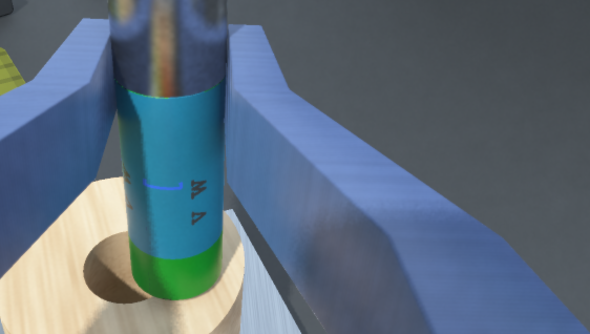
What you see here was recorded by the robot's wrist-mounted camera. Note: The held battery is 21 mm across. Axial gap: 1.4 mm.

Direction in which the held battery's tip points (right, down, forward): [-0.01, 0.87, 0.49]
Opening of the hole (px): (130, 264)
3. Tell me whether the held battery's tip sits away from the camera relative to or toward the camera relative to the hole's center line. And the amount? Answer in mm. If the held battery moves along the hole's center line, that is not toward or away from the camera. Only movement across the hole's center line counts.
Toward, 3 mm
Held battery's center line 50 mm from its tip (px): (170, 74)
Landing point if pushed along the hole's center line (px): (177, 268)
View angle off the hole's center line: 41°
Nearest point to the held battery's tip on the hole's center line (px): (129, 260)
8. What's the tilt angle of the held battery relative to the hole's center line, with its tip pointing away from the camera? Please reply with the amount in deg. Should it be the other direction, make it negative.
-3
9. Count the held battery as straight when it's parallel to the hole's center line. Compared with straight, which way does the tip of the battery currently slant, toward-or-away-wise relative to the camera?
Toward the camera
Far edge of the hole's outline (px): (129, 230)
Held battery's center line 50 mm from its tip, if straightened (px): (171, 80)
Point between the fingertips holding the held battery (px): (172, 63)
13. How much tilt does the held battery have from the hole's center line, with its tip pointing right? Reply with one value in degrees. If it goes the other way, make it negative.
0
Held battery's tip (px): (176, 264)
